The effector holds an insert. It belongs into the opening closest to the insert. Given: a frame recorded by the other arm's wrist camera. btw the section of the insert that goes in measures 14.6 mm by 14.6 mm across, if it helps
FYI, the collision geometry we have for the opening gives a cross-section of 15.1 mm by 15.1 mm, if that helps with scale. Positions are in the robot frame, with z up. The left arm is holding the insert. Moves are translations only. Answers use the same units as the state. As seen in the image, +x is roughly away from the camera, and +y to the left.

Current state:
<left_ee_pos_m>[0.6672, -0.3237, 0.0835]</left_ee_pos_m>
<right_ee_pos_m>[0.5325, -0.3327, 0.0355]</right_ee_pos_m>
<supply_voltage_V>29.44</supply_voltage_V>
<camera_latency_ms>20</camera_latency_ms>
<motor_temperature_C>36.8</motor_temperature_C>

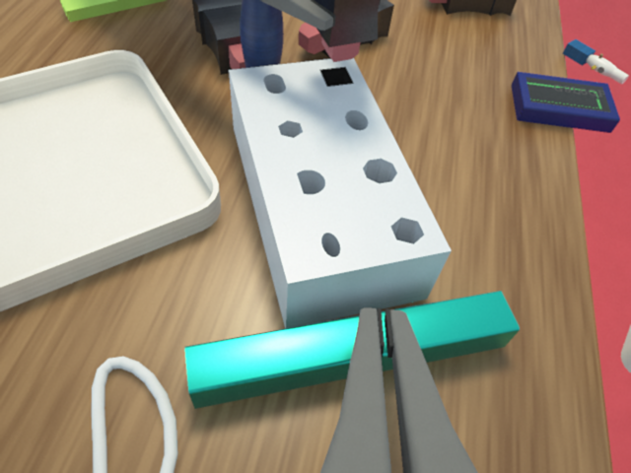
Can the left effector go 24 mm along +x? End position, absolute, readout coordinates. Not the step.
[0.6912, -0.3237, 0.0835]
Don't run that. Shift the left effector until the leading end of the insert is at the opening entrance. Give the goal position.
[0.6671, -0.3237, 0.0701]
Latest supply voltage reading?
29.44 V
